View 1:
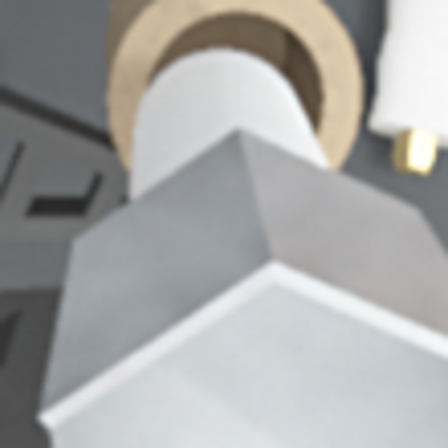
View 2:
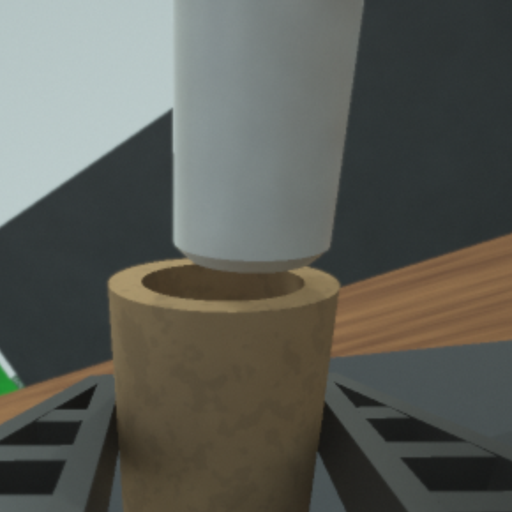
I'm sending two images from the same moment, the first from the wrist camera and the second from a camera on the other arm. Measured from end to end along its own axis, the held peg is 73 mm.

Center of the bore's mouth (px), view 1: (235, 103)
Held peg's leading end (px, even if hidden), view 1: (217, 132)
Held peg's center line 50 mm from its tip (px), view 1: (253, 326)
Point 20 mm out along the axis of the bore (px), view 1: (260, 159)
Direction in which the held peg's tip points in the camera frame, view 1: [-0.03, -0.43, 0.90]
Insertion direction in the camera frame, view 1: [-0.07, -0.44, 0.89]
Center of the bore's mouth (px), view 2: (222, 279)
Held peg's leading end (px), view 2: (249, 256)
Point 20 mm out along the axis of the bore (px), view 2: (229, 62)
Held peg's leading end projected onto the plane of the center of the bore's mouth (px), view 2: (248, 281)
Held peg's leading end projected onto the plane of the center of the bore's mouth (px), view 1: (215, 126)
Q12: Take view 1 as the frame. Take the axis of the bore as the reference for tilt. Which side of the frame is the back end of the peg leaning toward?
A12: Left
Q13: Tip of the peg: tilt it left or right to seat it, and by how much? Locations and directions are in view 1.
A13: Left by 3°
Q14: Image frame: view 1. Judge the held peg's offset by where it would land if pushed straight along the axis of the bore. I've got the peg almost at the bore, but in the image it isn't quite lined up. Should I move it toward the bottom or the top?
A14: top
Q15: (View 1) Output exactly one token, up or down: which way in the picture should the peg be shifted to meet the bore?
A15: up
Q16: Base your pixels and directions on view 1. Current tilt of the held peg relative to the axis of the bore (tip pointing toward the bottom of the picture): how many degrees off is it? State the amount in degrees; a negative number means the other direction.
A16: 1
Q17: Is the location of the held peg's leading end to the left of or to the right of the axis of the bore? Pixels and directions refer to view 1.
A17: Left
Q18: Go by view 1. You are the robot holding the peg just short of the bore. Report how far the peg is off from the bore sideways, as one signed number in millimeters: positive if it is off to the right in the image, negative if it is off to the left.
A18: -2.0 mm
